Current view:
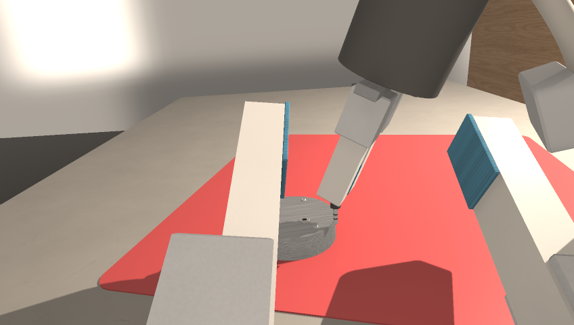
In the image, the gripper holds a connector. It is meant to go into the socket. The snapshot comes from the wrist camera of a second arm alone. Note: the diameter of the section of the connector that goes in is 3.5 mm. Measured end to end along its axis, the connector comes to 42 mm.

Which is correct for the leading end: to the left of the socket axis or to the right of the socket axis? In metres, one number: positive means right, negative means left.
0.0244
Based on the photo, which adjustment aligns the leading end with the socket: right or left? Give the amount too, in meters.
left, 0.0244 m
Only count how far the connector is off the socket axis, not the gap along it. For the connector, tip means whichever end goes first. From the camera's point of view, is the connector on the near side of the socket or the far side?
The near side.
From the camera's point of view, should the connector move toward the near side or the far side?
Toward the far side.
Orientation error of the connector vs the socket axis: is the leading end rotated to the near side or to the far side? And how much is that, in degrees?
Hard to tell from this view: somewhere between 17° to the near side and 11° to the far side. A closer look or another angle would help.
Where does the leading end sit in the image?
(335, 223)
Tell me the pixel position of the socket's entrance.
(304, 219)
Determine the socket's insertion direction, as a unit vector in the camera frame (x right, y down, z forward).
[0.07, 0.94, 0.33]
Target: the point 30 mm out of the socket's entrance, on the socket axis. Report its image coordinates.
(302, 185)
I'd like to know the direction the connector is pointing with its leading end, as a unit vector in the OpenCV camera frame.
[0.05, 0.95, 0.31]
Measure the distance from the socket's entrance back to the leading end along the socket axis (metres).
0.0013 m
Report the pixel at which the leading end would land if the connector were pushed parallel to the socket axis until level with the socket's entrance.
(335, 225)
